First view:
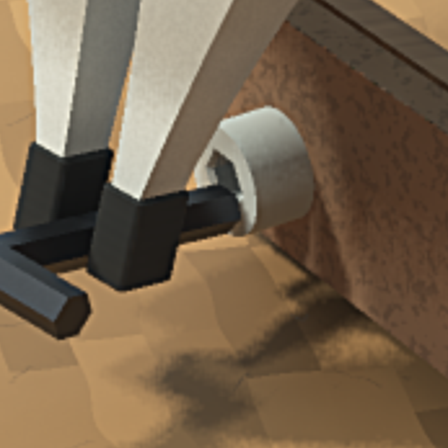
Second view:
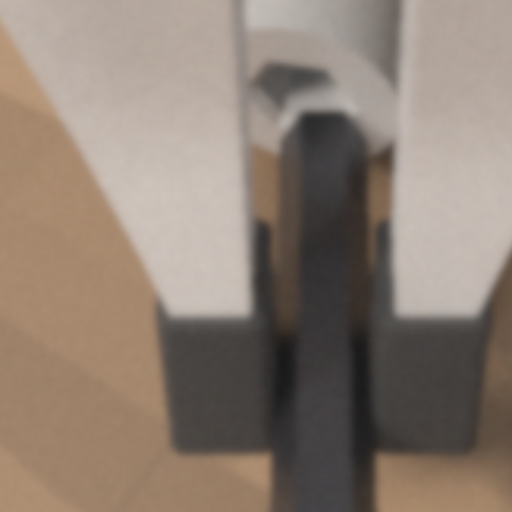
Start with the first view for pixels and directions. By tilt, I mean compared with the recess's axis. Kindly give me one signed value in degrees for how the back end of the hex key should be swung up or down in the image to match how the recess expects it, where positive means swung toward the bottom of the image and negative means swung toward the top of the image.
+3°

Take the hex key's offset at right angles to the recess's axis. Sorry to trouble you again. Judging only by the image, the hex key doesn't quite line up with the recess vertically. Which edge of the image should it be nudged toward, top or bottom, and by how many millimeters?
Top, 4.4 mm

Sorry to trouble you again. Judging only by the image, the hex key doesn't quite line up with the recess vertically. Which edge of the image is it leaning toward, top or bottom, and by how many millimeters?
Bottom, 4.4 mm

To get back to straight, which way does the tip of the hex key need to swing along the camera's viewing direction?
Toward the camera
